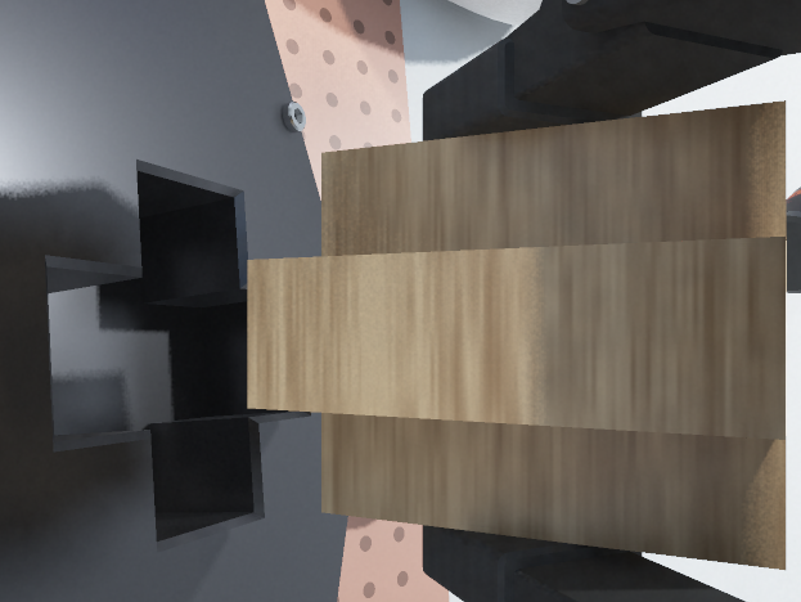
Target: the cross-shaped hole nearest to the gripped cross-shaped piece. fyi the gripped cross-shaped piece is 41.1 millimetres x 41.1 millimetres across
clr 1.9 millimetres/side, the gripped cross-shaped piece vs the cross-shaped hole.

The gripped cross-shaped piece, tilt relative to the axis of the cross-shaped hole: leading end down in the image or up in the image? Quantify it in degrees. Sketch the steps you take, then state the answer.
Leading end at (354, 331)
30 mm back along its center line: (598, 333)
If it were straight, that would be at (597, 303)
The difference has a component of 29.2 px down in the image
At about 9.42 px/mm, that's 29.2 / 9.42 = 3.1 mm
Its rear end leans asin(3.1 / 30) = 6° that way, so its leading end points up in the image
=> Up, 6°

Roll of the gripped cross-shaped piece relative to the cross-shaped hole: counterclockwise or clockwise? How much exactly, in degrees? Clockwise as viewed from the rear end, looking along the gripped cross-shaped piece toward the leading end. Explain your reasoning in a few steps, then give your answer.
Across its leading end, its midline runs from (354, 499) to (354, 164)
Matched to the cross-shaped hole, that would run from (351, 500) to (356, 165)
So it's rolled about 2° counterclockwise
=> Counterclockwise, 2°

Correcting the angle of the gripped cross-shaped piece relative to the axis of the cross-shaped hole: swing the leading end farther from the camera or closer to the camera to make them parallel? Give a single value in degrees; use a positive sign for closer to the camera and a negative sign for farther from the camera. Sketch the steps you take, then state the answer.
If it were straight, the gripped cross-shaped piece would be seen about 60° from end-on
It's seen about 59° from end-on
Its rear end leans 60 - 59 = 1° closer to the camera, so its leading end points farther from the camera
=> 1

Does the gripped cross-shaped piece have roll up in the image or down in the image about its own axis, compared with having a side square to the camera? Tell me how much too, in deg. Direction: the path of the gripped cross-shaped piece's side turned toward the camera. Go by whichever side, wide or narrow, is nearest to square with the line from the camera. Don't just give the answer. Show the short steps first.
Across its leading end, its midline runs from (354, 499) to (354, 164)
Square to the camera, that would run from (353, 499) to (355, 164)
So it's rolled about 1° down in the image
=> Down, 1°

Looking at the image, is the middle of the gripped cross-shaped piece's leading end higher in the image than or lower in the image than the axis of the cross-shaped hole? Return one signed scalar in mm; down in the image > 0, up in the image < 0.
-0.4

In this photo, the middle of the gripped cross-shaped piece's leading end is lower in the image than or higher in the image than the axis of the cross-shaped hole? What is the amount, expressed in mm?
Higher, 0.4 mm

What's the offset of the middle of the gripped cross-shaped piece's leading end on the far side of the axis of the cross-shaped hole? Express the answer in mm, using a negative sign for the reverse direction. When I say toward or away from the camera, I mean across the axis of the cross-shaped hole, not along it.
3.1

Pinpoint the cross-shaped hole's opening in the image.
(205, 352)

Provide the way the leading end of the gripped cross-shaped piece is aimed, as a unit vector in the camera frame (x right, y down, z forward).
[-0.91, 0.00, 0.43]

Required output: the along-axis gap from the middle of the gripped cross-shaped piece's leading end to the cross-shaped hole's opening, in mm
20.8 mm

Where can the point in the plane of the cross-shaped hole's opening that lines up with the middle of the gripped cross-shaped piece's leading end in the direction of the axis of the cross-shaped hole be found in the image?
(220, 347)
